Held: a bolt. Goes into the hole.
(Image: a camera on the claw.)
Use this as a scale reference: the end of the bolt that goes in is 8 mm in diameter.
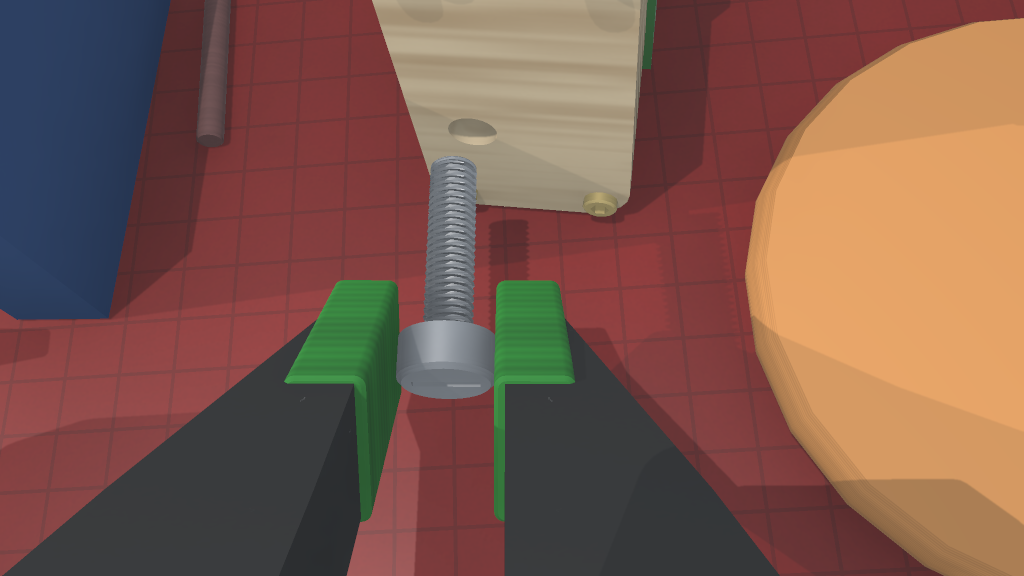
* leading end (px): [453, 167]
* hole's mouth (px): [472, 132]
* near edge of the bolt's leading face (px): [455, 155]
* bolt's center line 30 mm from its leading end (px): [447, 332]
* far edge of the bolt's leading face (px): [452, 179]
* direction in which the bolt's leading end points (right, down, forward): [0.00, -0.90, 0.43]
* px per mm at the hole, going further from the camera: 3.0
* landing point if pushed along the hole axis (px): [461, 122]
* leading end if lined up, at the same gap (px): [465, 176]
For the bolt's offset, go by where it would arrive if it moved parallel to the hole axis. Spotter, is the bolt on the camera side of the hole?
Yes
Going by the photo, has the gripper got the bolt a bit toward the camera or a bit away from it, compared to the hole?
A bit toward the camera, 2 mm.
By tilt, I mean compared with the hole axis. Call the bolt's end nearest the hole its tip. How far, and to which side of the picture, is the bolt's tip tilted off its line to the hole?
7° to the left
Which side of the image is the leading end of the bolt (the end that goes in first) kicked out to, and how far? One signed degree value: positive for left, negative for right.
7°
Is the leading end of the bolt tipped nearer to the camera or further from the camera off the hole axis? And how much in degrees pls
further, 4°
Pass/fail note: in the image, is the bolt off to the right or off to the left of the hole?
Off to the left
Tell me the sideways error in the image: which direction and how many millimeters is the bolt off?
Left, 2 mm
